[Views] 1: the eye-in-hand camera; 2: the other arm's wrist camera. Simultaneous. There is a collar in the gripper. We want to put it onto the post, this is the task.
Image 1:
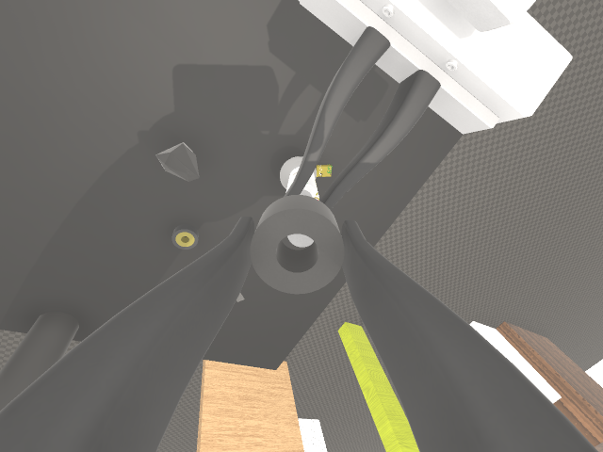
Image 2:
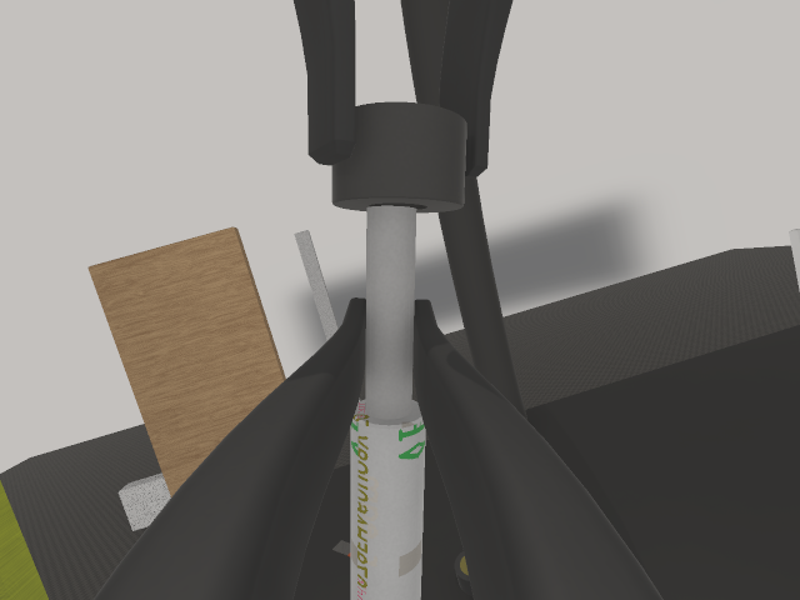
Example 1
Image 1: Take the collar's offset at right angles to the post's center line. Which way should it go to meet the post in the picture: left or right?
Right

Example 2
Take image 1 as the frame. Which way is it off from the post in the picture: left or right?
Left
